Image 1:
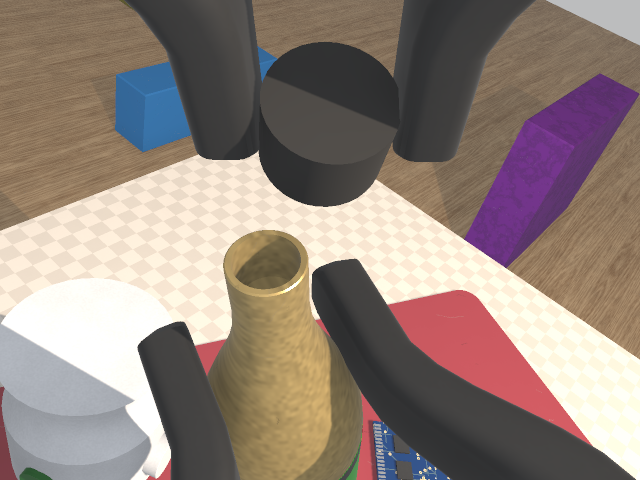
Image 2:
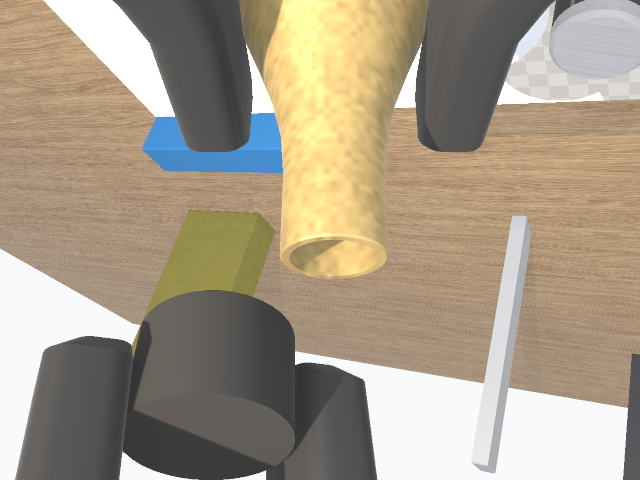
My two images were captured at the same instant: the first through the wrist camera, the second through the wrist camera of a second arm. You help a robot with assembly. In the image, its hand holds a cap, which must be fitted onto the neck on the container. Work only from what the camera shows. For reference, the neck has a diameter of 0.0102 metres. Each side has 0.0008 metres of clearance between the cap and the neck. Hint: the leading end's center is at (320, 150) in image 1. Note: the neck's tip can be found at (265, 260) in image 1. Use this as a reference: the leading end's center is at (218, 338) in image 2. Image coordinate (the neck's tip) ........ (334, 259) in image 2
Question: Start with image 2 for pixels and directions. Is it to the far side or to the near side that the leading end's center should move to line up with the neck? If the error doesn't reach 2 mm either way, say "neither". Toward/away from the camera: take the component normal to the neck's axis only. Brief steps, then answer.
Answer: Image 2: leading end at (218, 338), neck at (334, 259)
Image 1: leading end at (320, 150), neck at (265, 260)
Let g be the gap along the axis, d the offset away from image 2's camera, and s the offset to the right in image 2
s ≈ -11.0 mm
In image 2 it looks 8.4 mm out along the axis: 0.92 g + 0.4 d + 0.04 s = 8.4
In image 1 it looks 13.3 mm out along the axis: 0.62 g + 0.77 d - 0.16 s = 13.3
Solving: g = 4.8 mm, d = 11.2 mm
So: Near side
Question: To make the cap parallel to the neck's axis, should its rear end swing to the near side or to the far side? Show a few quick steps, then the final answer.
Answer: If it were straight, the cap would be seen about 74° from end-on
It's seen about 53° from end-on
Its rear end leans 74 - 53 = 21° to the near side, so its leading end points to the far side
So: Far side
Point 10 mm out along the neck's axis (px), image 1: (259, 202)
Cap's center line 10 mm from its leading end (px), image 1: (330, 108)
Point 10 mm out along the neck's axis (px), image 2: (334, 364)
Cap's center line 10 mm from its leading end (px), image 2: (209, 425)
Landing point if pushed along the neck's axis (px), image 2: (222, 296)
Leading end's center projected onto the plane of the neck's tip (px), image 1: (320, 177)
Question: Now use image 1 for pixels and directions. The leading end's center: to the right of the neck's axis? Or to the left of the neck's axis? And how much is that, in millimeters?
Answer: Right, 7.5 mm
